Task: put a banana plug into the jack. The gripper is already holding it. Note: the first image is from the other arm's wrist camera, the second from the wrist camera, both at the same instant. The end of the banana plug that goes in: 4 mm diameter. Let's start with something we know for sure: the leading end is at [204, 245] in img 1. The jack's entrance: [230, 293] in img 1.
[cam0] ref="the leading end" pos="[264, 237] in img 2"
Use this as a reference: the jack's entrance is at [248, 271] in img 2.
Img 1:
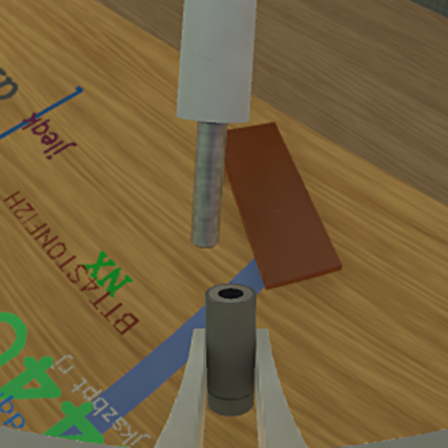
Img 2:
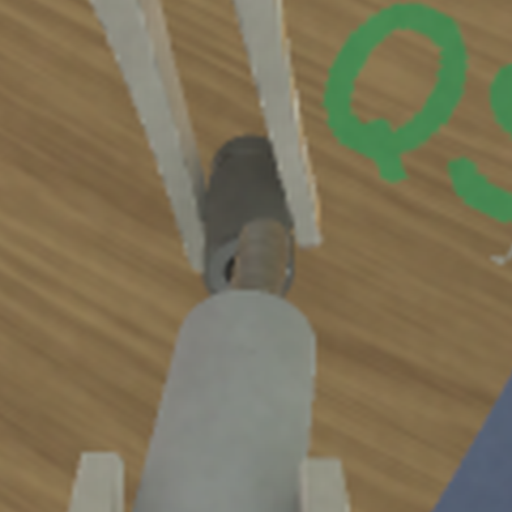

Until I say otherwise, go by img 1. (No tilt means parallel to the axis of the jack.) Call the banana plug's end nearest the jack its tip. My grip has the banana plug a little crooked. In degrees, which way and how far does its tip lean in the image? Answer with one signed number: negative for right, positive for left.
3.8°
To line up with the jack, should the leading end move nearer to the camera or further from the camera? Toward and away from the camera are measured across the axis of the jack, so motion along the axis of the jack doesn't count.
Further
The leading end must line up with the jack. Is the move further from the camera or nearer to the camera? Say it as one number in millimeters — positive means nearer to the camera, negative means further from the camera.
-9
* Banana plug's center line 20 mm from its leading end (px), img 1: [213, 103]
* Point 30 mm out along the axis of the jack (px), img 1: [230, 111]
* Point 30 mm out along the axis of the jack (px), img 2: [242, 454]
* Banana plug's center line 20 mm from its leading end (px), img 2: [244, 363]
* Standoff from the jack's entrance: 12 mm
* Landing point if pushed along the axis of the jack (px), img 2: [265, 179]
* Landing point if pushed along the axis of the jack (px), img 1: [205, 318]
